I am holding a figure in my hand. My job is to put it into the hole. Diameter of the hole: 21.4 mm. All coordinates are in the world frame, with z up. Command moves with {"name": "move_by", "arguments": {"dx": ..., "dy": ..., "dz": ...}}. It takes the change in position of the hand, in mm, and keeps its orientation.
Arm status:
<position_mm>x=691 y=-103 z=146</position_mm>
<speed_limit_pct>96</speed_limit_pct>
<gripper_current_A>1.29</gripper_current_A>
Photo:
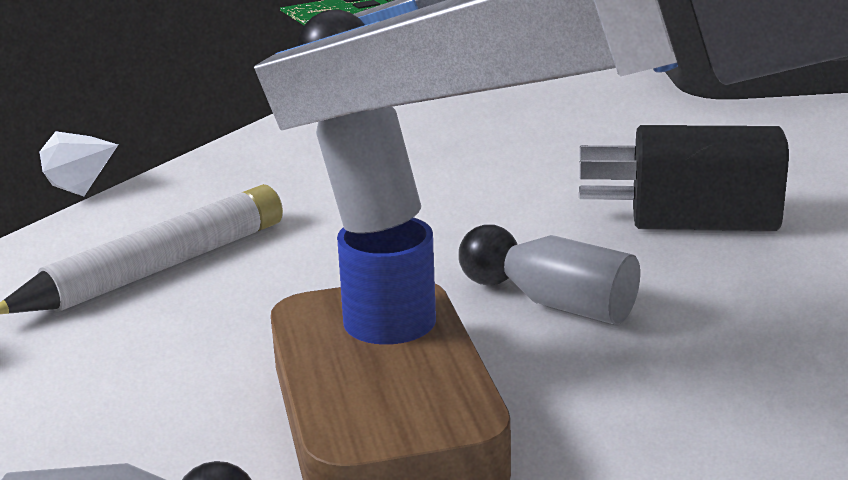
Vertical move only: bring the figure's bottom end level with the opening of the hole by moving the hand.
{"name": "move_by", "arguments": {"dx": 0, "dy": 0, "dz": -4}}
